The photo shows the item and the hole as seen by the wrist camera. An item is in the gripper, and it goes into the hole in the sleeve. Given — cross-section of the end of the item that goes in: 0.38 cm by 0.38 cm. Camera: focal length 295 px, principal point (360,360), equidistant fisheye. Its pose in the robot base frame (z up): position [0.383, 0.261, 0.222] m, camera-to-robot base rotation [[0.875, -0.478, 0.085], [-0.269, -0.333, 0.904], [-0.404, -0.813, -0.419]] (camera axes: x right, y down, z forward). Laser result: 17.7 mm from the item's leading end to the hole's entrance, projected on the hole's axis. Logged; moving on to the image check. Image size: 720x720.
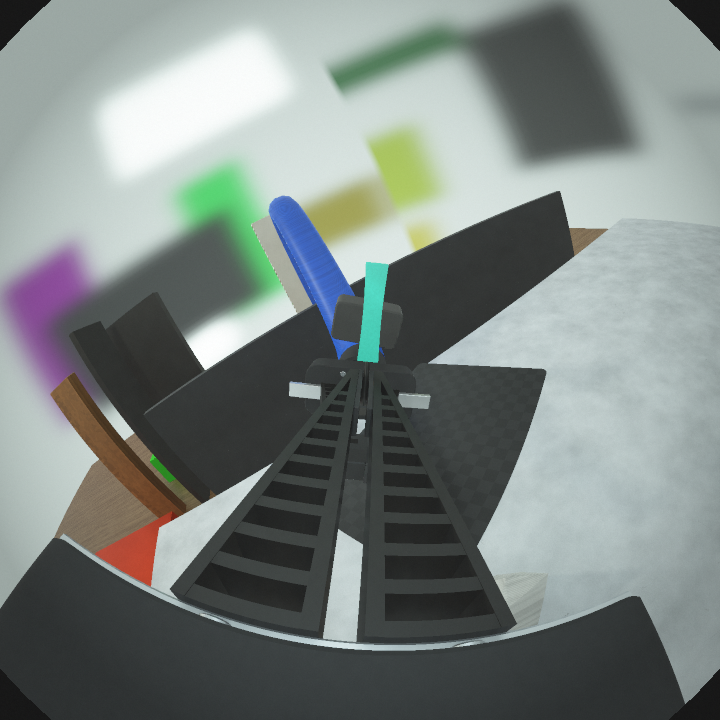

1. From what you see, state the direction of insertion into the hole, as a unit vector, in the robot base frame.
[-0.49, 0.03, -0.87]
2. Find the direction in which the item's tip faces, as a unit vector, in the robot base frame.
[-0.49, 0.03, -0.87]
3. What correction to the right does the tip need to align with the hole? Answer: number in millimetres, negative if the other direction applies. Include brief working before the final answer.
Tip at (362,414), hole at (354,441)
Gap along the axis ≈ 17.7 mm
Pushed straight in, it lands at (359,441)
Its miss has a component of 4.9 px to the right
Scale that way ≈ 1.82 px/mm
Offset = 4.9 / 1.82 = 2.7 mm
So: -2.7
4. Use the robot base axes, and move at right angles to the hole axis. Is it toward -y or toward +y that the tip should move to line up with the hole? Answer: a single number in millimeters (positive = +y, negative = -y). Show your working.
Move to the right ≈ -2.7 mm, along [0.82, -0.31, -0.47]
Move further from the camera ≈ -0.1 mm, along [0.29, 0.95, -0.13]
y: -2.7 × -0.31 + -0.1 × 0.95 = 0.7 mm
So: 0.7
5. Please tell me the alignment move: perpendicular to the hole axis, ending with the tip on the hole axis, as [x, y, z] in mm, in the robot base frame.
[-2.2, 0.8, 1.3]
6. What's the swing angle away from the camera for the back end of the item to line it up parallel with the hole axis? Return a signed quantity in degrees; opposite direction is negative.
0
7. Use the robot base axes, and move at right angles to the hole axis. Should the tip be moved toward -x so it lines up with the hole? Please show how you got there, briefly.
Move to the right ≈ -2.7 mm, along [0.82, -0.31, -0.47]
Move further from the camera ≈ -0.1 mm, along [0.29, 0.95, -0.13]
x: -2.7 × 0.82 + -0.1 × 0.29 = -2.2 mm
So: yes
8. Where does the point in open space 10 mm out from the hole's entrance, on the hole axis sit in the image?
(355,426)
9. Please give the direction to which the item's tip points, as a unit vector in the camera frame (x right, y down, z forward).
[-0.09, 0.93, 0.35]
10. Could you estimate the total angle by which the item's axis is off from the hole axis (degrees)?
0
